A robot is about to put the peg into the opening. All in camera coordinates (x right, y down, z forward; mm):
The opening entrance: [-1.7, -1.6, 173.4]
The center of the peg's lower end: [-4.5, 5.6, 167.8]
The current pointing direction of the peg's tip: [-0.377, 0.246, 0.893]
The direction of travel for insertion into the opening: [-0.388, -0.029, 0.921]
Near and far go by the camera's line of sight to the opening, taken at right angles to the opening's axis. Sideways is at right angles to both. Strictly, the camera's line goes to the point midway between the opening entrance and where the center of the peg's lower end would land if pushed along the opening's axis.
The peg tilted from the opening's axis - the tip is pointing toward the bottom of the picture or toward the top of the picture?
down
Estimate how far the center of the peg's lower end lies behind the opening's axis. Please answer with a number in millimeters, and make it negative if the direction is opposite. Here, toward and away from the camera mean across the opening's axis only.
-4.0
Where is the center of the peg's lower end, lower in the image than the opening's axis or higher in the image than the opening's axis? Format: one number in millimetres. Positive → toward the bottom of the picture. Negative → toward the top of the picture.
7.6
